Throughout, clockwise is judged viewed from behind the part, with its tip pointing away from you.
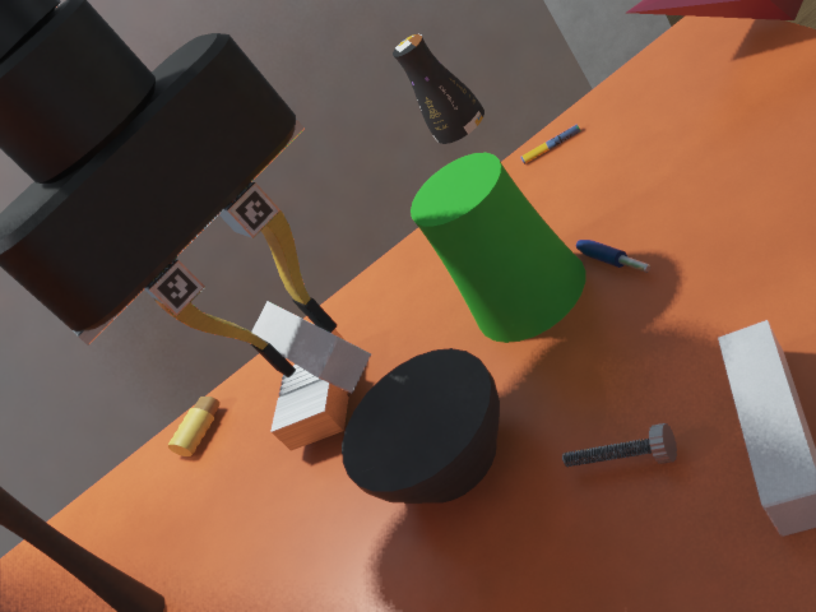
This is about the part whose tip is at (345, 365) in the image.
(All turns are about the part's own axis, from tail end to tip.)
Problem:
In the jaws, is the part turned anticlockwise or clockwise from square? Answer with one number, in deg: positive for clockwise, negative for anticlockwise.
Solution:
+18

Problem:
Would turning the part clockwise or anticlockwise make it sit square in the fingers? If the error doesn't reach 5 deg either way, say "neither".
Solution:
anticlockwise
